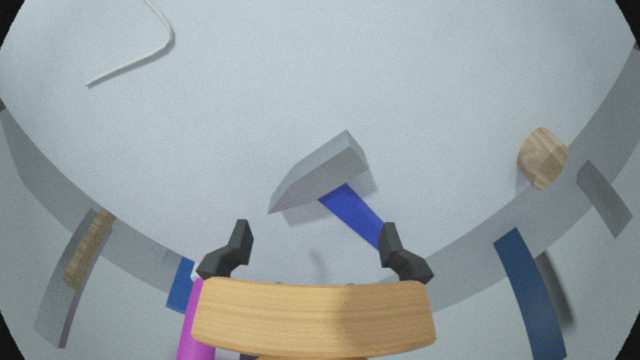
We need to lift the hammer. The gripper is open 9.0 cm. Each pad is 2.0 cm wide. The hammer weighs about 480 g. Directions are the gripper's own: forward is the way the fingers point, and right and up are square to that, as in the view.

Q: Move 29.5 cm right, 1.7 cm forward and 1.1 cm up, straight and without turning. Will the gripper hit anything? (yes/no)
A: no

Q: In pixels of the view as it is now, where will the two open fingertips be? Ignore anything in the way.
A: (538, 199) and (565, 197)

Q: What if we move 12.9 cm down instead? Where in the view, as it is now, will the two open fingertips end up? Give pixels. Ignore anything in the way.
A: (276, 293) and (352, 294)

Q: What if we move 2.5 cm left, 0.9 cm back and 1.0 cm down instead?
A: (219, 244) and (343, 251)
